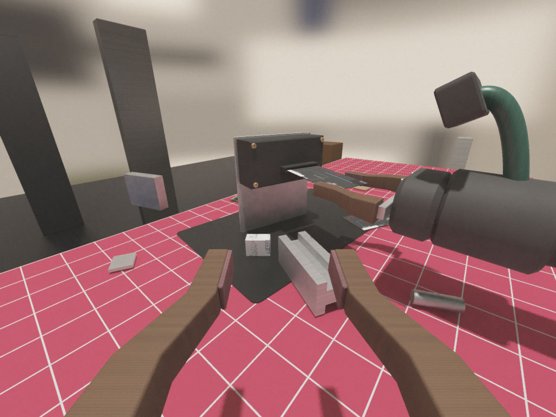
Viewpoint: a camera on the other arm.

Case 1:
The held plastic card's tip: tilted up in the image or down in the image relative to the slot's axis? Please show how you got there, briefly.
Tip at (303, 168)
50 mm back along its center line: (328, 178)
If it were straight, that would be at (329, 175)
The difference has a component of 3.0 px down in the image
At about 0.84 px/mm, that's 3.0 / 0.84 = 3.6 mm
Its tail end leans asin(3.6 / 50) = 4° that way, so its tip points up in the image
=> up
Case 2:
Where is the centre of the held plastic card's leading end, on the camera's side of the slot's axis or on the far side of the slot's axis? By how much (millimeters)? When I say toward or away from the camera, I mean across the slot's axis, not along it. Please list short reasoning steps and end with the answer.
Tip at (303, 168), slot at (302, 167)
Gap along the axis ≈ 4.4 mm
Pushed straight in, it lands at (301, 167)
Its miss has a component of 1.1 px towards the camera
Scale that way ≈ 0.54 px/mm
Offset = 1.1 / 0.54 = 2.0 mm
=> camera's side, 2.0 mm
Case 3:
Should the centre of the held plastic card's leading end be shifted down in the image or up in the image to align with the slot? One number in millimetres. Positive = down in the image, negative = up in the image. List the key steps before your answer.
Tip at (303, 168), slot at (302, 167)
Gap along the axis ≈ 4.4 mm
Pushed straight in, it lands at (301, 167)
Its miss has a component of 0.5 px down in the image
Scale that way ≈ 0.73 px/mm
Offset = 0.5 / 0.73 = 0.7 mm
=> -0.7
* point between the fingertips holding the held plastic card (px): (332, 181)
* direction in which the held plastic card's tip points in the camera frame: [-0.52, -0.37, 0.77]
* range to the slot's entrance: 33.4 cm
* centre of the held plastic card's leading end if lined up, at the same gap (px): (304, 167)
